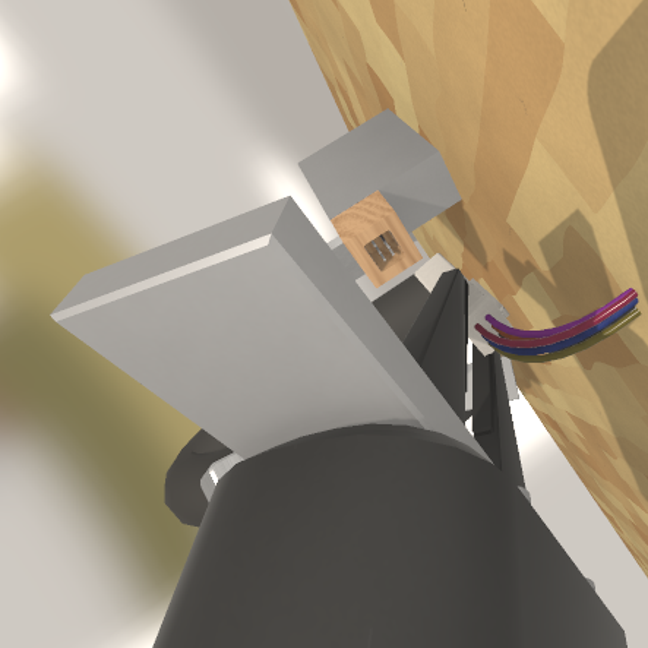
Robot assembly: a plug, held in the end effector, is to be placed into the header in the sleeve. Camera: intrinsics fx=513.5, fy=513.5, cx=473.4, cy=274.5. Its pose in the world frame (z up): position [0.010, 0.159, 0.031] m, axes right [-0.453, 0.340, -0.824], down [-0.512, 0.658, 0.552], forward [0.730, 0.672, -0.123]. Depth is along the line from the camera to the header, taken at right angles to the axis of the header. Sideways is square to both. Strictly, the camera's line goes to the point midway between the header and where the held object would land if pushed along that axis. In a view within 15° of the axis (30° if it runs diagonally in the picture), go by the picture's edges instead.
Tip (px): (437, 275)
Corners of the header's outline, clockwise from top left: (363, 246), (389, 229), (406, 256), (381, 272)
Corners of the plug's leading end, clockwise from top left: (412, 273), (438, 251), (460, 278), (436, 299)
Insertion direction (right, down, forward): [-0.45, -0.51, 0.73]
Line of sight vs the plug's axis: 35°
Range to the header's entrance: 15.1 cm
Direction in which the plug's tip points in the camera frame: [-0.45, -0.41, 0.79]
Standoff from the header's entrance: 21.8 mm
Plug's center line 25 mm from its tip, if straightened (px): (481, 333)
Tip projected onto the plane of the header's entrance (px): (407, 237)

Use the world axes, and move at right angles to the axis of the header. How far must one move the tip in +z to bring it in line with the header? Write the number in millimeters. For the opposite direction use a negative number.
7.5

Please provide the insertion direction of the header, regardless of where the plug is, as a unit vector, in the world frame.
[1.00, 0.00, 0.00]

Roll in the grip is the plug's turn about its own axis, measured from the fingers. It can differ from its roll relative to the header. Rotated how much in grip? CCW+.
+7°

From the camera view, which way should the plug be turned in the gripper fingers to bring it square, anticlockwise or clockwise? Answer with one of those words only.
clockwise

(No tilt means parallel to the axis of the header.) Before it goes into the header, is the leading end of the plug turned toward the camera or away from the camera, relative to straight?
away

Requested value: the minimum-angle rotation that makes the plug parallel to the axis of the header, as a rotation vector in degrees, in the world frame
[0, 3, -6]

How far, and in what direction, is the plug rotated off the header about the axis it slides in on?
7 degrees counterclockwise

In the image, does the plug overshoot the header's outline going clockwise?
No.
